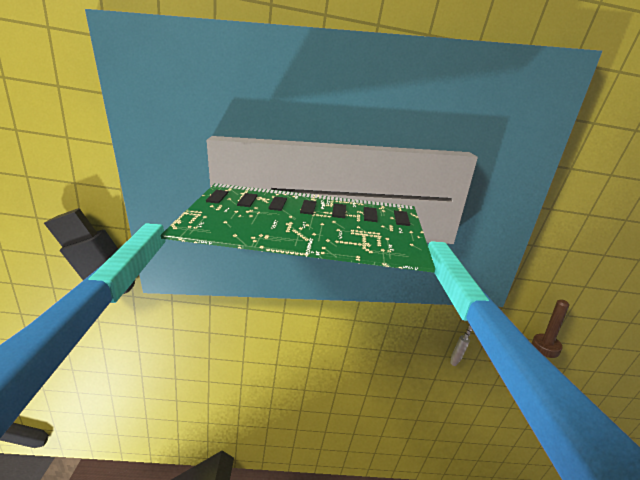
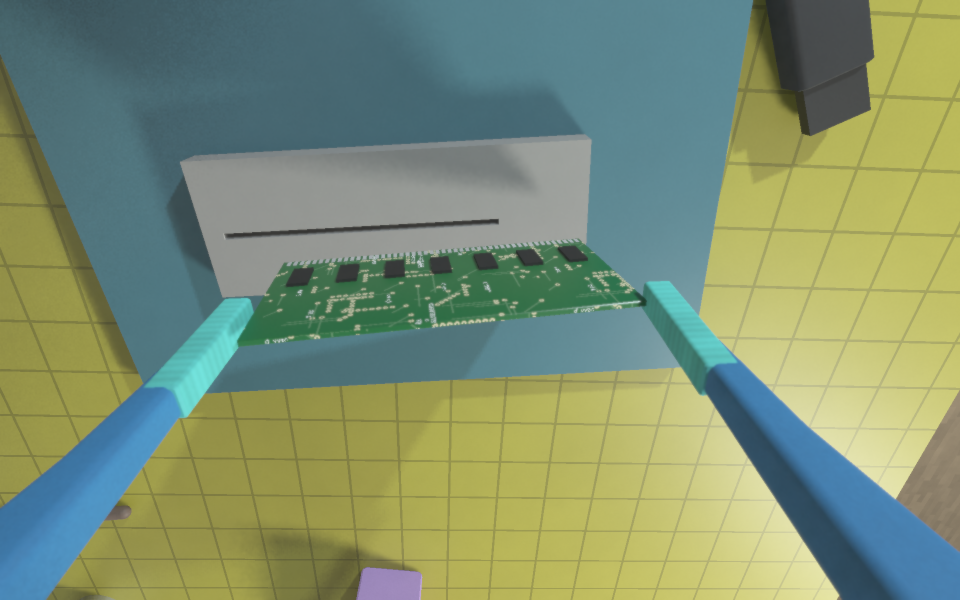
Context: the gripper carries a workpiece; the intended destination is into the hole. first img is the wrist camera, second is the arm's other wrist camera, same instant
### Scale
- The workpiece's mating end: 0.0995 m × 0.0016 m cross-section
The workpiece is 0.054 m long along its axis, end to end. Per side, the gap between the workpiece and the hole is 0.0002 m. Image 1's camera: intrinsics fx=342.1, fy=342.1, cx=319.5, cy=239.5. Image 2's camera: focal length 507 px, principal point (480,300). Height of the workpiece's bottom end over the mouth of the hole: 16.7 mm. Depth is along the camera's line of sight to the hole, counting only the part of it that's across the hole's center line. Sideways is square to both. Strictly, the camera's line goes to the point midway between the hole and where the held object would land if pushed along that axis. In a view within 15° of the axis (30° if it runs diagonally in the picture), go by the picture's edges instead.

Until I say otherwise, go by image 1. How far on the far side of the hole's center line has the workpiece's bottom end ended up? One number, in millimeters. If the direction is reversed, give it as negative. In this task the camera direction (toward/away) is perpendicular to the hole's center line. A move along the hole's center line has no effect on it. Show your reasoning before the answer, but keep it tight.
Image 1: leading end at (313,195), hole at (363,194)
Image 2: leading end at (436,252), hole at (361,229)
Let g be the gap along the axis, d the offset away from image 1's camera, and s the offset to the right in image 1
s ≈ -25.5 mm
In image 1 it looks -9.2 mm out along the axis: 0.37 g + 0.91 d + 0.17 s = -9.2
In image 2 it looks -5.4 mm out along the axis: 0.38 g - 0.57 d + 0.73 s = -5.4
Solving: g = 16.6 mm, d = -12.1 mm
Answer: -12.1
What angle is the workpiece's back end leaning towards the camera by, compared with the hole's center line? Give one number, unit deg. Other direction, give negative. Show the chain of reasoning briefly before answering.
Leading end at (313,195)
50 mm back along its center line: (297,247)
If it were straight, that would be at (314,242)
The difference has a component of 1.5 px away from the camera
At about 2.43 px/mm, that's 1.5 / 2.43 = 0.6 mm
Its back end leans asin(0.6 / 50) = 1° that way, so its leading end points towards the camera
Answer: -1
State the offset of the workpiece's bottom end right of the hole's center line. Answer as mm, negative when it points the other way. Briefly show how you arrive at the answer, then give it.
Leading end at (313,195), hole at (363,194)
Gap along the axis ≈ 16.7 mm
Pushed straight in, it lands at (312,185)
Its miss has a component of 47.1 px left
Scale that way ≈ 1.85 px/mm
Offset = 47.1 / 1.85 = 25.5 mm
Answer: -25.5
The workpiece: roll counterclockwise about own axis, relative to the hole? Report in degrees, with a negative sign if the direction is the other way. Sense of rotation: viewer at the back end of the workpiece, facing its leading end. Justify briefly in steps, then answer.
Across its leading end, its midline runs from (219,185) to (408,206)
Matched to the hole, that would run from (220,186) to (409,205)
So it's rolled about 1° clockwise
Answer: -1
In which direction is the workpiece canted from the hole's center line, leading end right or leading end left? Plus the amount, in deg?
right, 8 degrees
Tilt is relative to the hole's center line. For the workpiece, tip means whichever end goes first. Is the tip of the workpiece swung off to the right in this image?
Yes.
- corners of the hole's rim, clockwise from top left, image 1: (275,188), (449,197), (448,201), (275,191)
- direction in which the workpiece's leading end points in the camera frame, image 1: [0.10, -0.49, 0.86]
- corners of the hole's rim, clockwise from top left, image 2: (229,233), (492,219), (492,224), (231,239)
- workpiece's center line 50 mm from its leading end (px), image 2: (450,315)
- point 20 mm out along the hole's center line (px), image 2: (350,249)
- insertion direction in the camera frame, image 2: [-0.03, -0.46, 0.89]
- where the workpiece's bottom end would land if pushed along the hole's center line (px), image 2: (438,235)
